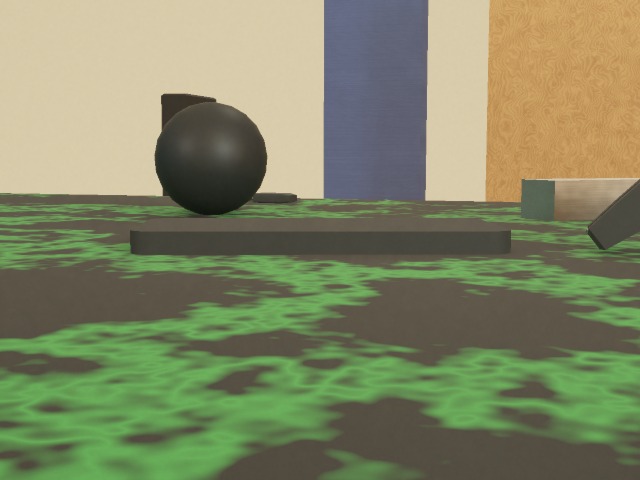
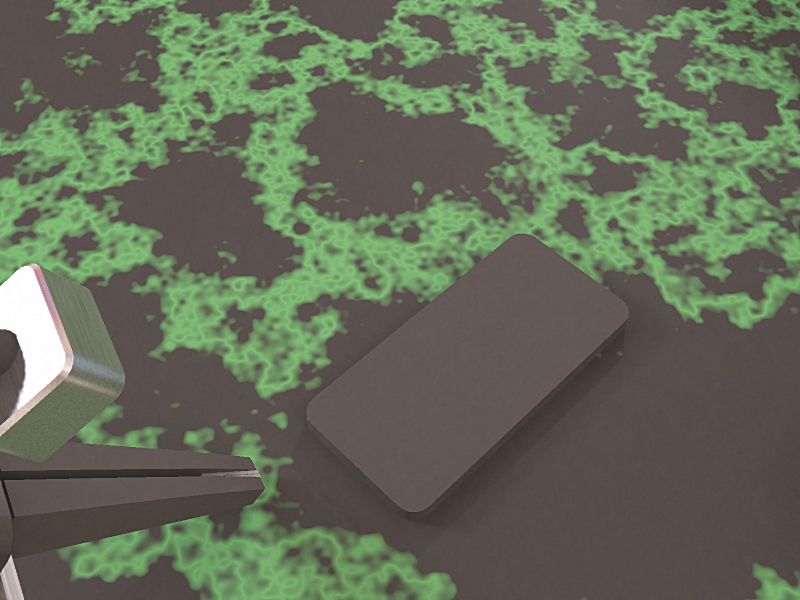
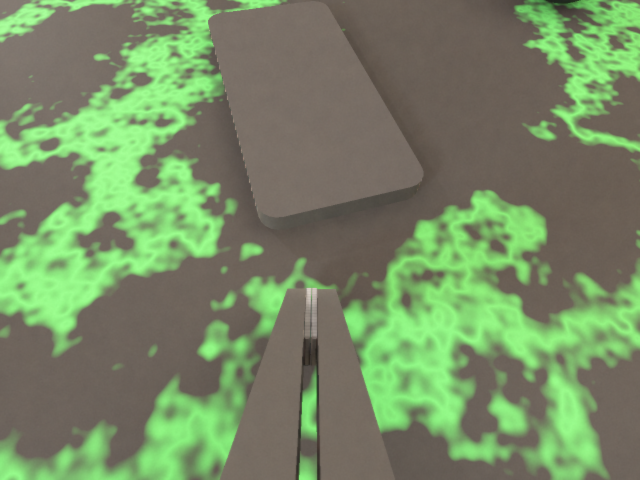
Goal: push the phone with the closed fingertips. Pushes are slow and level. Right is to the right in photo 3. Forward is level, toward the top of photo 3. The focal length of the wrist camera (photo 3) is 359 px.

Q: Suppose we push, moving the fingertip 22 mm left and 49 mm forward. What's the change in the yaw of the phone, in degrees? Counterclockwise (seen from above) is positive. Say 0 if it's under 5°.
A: -7

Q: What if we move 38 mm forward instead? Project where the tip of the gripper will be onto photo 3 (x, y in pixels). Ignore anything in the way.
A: (312, 209)
